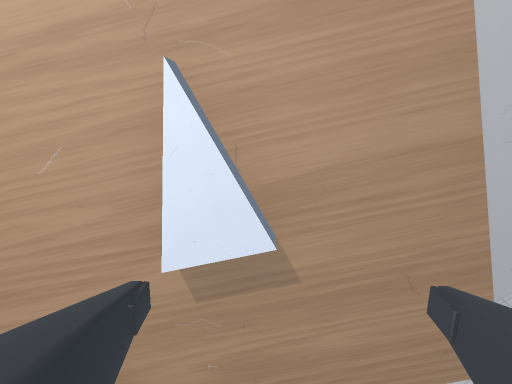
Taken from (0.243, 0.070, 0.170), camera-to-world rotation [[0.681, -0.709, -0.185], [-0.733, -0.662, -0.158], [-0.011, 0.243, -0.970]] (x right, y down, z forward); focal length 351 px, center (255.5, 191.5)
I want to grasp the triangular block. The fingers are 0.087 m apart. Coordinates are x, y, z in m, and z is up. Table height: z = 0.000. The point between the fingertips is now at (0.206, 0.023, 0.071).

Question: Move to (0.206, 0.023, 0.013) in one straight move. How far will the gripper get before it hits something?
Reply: About 0.053 m

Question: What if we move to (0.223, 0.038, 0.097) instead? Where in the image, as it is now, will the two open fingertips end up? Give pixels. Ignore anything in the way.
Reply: (111, 264) and (495, 271)

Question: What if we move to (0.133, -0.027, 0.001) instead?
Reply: (175, 368) and (328, 371)

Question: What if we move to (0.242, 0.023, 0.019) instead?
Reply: (236, 178) and (434, 181)

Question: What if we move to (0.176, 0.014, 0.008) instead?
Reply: (165, 280) and (336, 283)
